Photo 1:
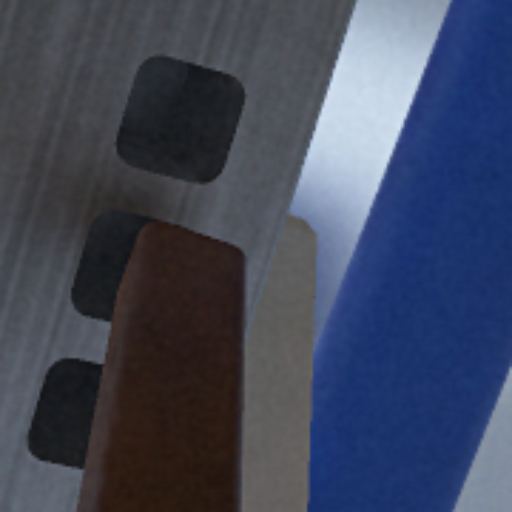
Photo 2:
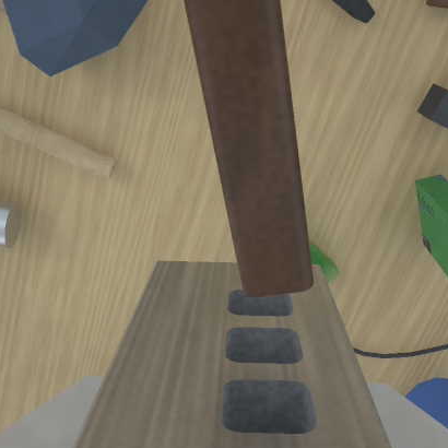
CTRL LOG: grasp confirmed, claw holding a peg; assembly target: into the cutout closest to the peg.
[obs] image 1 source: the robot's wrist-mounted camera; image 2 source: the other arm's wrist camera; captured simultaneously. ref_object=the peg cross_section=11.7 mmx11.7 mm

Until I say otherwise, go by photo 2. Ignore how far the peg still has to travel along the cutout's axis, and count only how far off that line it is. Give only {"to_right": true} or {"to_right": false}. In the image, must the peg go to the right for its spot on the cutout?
{"to_right": false}

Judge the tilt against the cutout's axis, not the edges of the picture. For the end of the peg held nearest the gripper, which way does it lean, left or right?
left

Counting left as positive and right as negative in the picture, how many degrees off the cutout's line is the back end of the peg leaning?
10°

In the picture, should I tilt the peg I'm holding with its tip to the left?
Yes

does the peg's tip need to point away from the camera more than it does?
no

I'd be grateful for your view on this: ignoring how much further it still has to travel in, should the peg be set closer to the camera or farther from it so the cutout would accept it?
closer

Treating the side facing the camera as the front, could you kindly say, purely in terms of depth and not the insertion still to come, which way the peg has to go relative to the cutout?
Toward the front

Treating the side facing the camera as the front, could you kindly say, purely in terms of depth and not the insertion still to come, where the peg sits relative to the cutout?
Behind it
